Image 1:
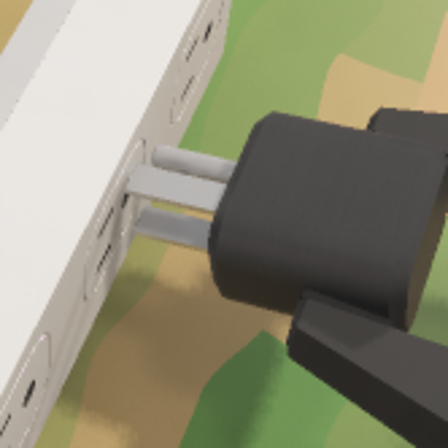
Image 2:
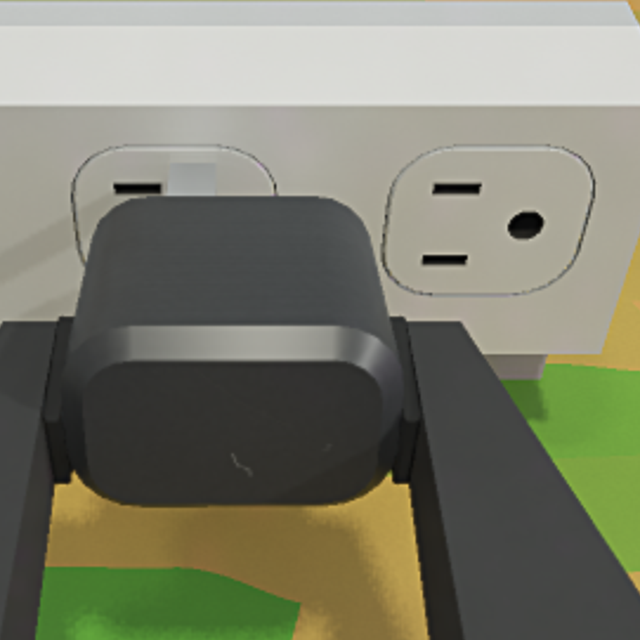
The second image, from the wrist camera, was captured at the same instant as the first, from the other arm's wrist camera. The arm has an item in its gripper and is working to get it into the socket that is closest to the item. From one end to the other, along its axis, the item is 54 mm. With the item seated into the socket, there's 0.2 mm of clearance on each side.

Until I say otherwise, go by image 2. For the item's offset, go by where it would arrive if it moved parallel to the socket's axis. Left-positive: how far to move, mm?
7.8 mm
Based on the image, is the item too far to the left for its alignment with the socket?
No
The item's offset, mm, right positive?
7.8 mm
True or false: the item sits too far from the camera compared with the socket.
False
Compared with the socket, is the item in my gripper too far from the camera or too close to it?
It's too close to the camera.
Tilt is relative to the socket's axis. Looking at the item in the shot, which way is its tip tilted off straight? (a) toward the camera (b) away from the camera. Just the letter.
b
